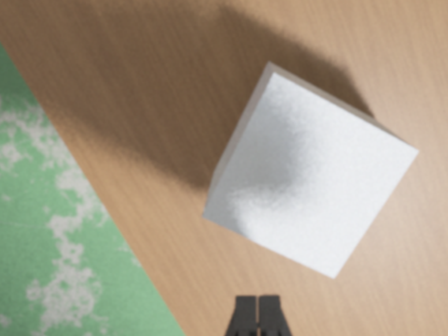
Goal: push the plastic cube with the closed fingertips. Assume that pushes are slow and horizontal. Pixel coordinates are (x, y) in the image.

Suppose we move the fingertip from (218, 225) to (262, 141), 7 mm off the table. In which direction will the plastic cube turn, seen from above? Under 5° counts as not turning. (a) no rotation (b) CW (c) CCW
b
